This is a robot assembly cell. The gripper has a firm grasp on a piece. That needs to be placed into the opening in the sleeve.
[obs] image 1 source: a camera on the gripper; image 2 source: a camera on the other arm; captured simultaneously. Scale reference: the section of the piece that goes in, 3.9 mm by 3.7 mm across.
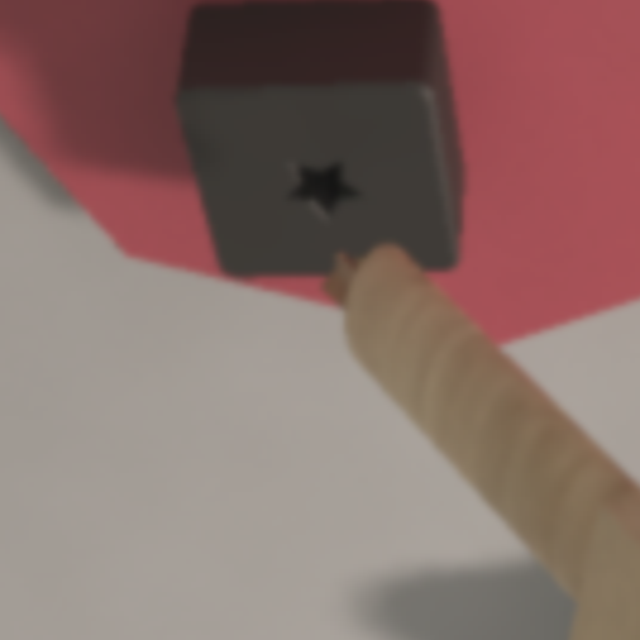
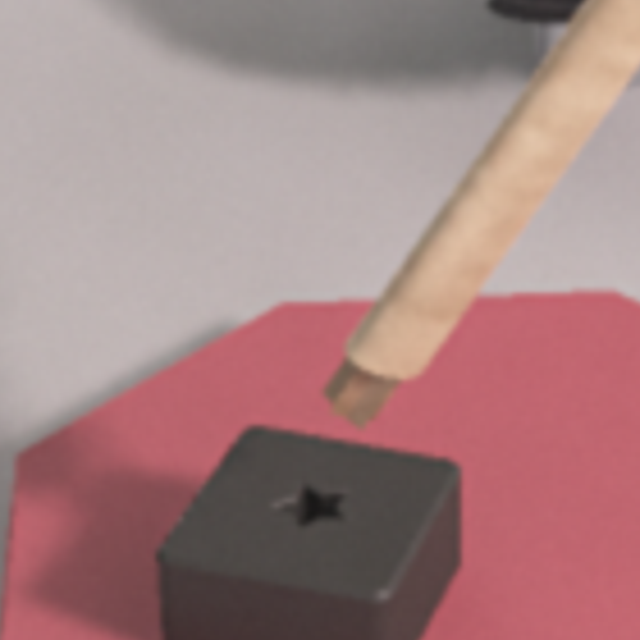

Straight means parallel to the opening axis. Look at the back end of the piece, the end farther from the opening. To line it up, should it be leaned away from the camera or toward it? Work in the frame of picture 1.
Away
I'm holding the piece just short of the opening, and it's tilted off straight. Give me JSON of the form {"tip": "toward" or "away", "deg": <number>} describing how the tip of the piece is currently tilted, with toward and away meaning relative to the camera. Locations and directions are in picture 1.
{"tip": "away", "deg": 25}
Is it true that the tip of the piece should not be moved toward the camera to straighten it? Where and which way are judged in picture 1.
No
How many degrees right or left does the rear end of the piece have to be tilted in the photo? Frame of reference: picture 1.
23° left.
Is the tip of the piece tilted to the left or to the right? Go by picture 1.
The tip is tilted to the left.
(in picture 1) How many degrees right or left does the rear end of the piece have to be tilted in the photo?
23° left.
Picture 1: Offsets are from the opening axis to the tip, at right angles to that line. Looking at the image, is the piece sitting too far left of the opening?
No
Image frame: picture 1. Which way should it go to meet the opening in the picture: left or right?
Left
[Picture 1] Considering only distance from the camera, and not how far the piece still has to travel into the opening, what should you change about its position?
Move it farther from the camera
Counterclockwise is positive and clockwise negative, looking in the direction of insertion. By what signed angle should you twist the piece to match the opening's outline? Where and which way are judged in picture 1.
+22°
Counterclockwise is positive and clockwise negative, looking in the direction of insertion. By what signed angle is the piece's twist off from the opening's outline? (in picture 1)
-22°
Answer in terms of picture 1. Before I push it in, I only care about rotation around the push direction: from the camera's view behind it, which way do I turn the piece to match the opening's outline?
Counterclockwise
